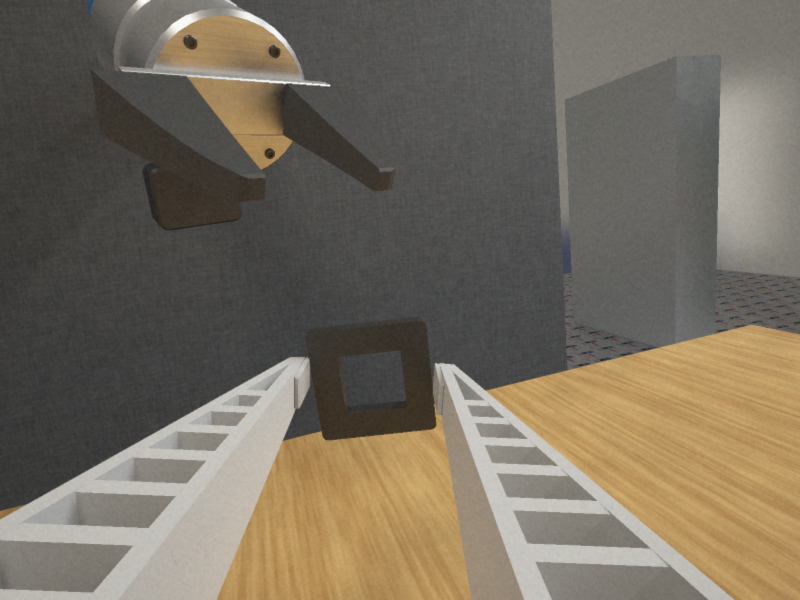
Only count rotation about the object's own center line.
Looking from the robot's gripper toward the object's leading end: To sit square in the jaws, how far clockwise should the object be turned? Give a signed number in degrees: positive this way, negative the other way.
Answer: 9

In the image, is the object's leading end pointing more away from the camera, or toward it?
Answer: Away

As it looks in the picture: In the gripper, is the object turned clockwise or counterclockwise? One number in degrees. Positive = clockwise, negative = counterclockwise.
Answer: -9
